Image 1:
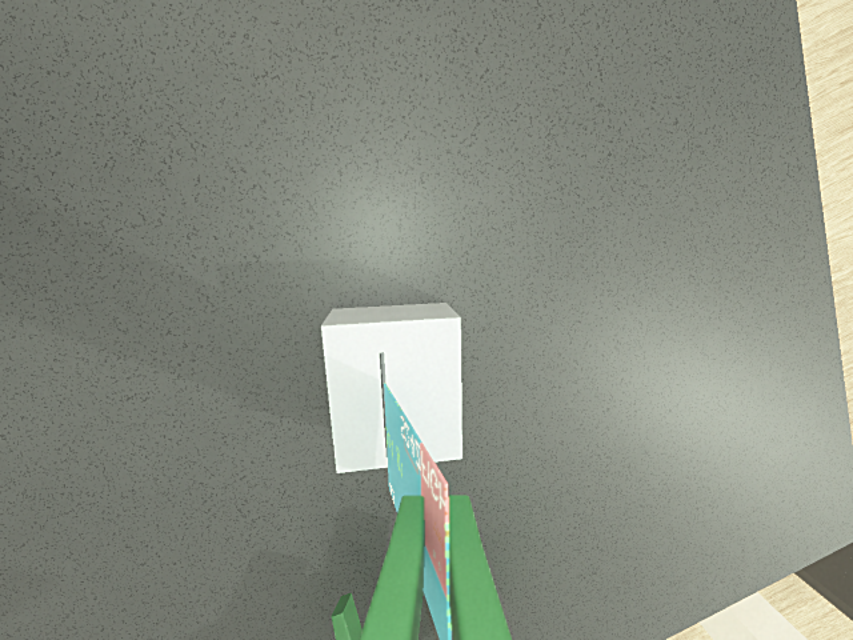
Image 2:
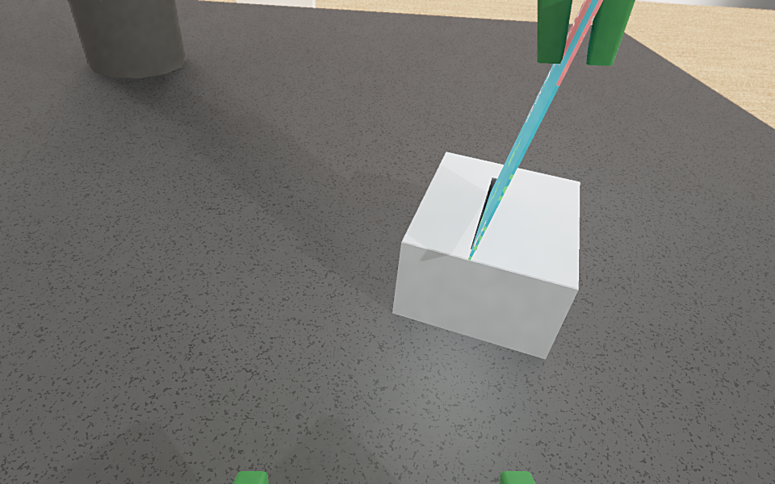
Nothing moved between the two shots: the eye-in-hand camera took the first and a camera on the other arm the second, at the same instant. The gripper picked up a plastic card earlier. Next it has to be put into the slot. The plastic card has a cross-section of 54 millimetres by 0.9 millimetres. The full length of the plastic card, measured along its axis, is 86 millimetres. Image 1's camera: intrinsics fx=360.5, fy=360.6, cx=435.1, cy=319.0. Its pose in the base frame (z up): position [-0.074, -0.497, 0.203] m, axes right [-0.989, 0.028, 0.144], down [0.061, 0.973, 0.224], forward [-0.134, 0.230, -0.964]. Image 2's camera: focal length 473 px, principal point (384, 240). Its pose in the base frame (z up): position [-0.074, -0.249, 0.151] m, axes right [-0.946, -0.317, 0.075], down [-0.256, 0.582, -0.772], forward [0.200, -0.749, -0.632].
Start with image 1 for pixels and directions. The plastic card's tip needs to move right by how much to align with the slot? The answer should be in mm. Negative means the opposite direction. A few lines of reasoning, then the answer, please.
Leading end at (387, 436), slot at (385, 406)
Gap along the axis ≈ 3.4 mm
Pushed straight in, it lands at (387, 432)
Its miss has a component of 1.4 px right
Scale that way ≈ 2.06 px/mm
Offset = 1.4 / 2.06 = 0.7 mm
=> -0.7
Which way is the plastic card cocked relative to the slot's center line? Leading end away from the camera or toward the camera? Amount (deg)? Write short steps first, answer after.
Leading end at (387, 436)
50 mm back along its center line: (413, 497)
If it were straight, that would be at (389, 512)
The difference has a component of 10.4 px toward the camera
At about 2.42 px/mm, that's 10.4 / 2.42 = 4.3 mm
Its back end leans asin(4.3 / 50) = 5° that way, so its leading end points away from the camera
=> 5° away
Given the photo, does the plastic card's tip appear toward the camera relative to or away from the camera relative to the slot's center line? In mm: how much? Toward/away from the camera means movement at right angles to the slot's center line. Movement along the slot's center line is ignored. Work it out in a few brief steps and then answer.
Image 1: leading end at (387, 436), slot at (385, 406)
Image 2: leading end at (481, 222), slot at (485, 210)
Let g be the gap along the axis, d the offset away from image 1's camera, and s the offset to the right in image 1
s ≈ 0.7 mm
In image 1 it looks 14.2 mm out along the axis: 0.44 g + 0.9 d = 14.2
In image 2 it looks -5.0 mm out along the axis: 0.83 g - 0.55 d - 0.03 s = -5.0
Solving: g = 3.4 mm, d = 14.1 mm
=> 14.1 mm away
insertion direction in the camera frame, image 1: [-0.14, -0.22, 0.96]
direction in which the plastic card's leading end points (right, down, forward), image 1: [-0.31, -0.13, 0.94]
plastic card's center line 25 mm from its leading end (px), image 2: (508, 167)
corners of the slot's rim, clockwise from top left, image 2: (492, 177), (497, 178), (476, 250), (470, 248)
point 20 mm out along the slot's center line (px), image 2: (495, 168)
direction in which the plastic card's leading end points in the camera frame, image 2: [-0.26, 0.76, 0.60]
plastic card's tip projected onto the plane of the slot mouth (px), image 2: (479, 229)
